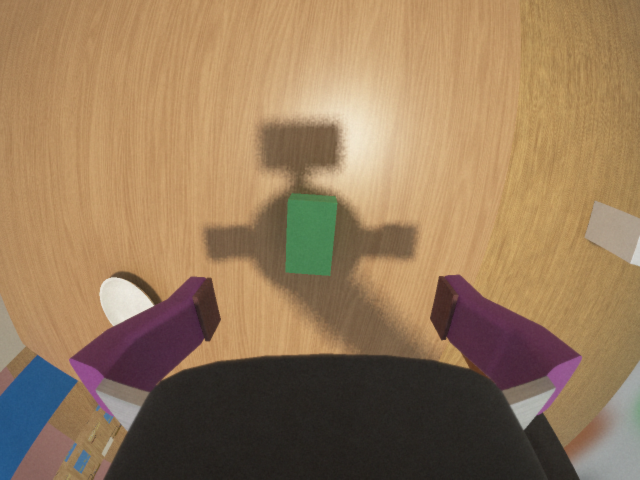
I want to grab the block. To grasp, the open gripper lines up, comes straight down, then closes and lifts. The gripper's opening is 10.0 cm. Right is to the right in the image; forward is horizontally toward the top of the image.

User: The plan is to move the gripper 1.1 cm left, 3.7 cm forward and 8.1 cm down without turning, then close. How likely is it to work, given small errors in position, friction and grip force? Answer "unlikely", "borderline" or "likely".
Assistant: borderline

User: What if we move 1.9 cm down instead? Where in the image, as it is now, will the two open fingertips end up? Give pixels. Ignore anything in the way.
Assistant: (229, 280) and (421, 279)

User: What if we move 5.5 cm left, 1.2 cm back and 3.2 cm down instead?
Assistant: (161, 281) and (315, 286)

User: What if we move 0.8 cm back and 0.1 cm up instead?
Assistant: (218, 314) and (431, 313)

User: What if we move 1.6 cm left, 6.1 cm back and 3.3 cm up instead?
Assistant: (197, 424) and (393, 433)
